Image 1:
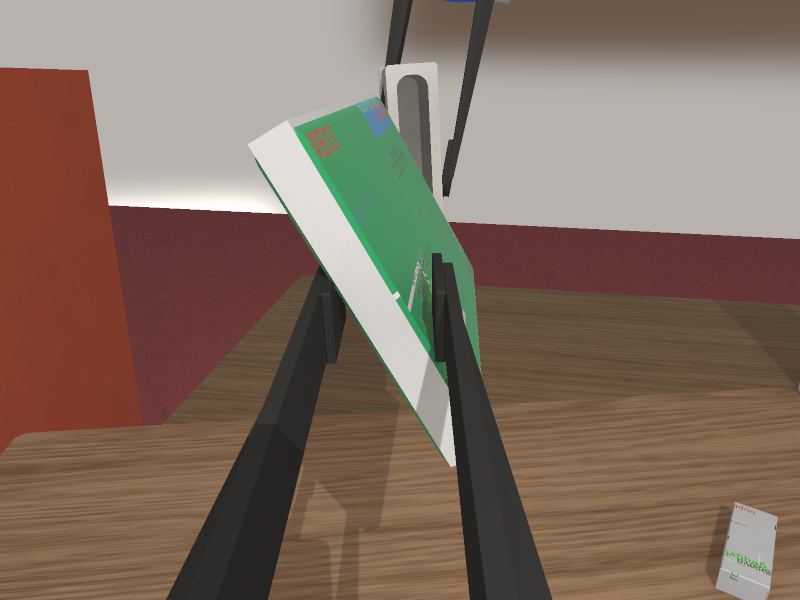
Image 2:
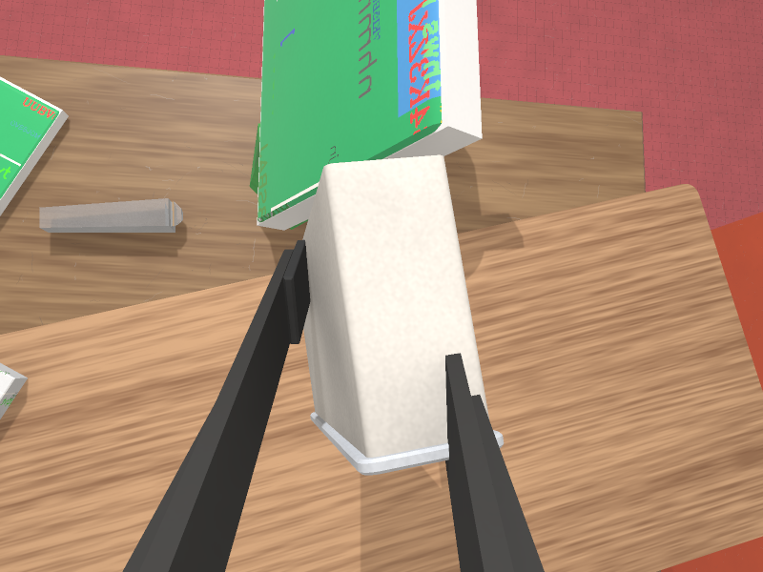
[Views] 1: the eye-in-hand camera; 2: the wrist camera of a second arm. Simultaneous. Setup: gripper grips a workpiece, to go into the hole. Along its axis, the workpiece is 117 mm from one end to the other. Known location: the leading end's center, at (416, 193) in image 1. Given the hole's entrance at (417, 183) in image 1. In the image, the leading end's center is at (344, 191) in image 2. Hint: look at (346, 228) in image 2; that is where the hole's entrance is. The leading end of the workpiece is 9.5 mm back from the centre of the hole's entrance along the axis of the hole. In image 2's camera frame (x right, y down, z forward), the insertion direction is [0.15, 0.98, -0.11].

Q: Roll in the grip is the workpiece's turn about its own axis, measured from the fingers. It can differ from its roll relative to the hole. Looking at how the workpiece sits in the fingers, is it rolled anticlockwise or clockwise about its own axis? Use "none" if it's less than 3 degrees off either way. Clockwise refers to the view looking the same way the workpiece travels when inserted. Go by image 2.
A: anticlockwise
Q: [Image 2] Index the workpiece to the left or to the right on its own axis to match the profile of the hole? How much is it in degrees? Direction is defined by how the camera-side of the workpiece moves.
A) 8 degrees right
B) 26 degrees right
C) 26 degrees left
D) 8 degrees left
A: C
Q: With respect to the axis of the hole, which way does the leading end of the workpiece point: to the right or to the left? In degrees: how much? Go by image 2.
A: left, 8 degrees
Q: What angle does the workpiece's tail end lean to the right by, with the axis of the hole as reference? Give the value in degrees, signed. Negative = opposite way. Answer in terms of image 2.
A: 8
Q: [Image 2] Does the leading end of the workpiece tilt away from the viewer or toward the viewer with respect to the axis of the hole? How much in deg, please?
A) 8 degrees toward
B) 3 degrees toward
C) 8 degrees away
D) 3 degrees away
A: B
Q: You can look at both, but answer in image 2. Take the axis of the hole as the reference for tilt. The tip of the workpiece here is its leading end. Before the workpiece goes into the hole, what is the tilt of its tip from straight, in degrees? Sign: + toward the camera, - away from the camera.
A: +3°
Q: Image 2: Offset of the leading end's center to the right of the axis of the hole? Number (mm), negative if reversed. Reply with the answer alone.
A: 1
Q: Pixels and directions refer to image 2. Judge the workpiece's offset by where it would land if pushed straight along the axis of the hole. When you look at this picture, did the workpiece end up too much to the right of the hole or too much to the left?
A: right
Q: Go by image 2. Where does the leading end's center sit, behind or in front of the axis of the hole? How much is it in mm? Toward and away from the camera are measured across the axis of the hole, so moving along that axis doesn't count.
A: behind, 3 mm
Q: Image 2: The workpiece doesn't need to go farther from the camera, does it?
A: No, it doesn't.
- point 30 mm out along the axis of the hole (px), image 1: (425, 195)
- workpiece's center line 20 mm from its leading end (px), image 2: (344, 113)
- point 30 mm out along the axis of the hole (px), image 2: (328, 105)
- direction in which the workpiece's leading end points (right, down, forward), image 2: [0.01, 0.99, -0.17]
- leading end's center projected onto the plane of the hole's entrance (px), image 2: (350, 230)
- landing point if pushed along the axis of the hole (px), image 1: (414, 189)
